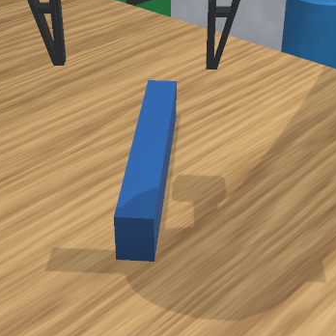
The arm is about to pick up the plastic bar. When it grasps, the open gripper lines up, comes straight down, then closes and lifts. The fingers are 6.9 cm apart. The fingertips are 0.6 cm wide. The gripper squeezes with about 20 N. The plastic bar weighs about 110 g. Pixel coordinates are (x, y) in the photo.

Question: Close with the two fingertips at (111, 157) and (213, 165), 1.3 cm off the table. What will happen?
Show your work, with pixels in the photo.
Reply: Way in: clear.
The fingers overlap it by 1.7 cm from their tips.
Width at the pads: 2.1 cm
Once gripped, the pads press on it head-on.
Weight: about 110 g
Center of mass: (150, 157), 0.1 cm horizontally from the middle of where it's gripped
The pads can hold that.
Answer: It's held firmly, and lifts cleanly.
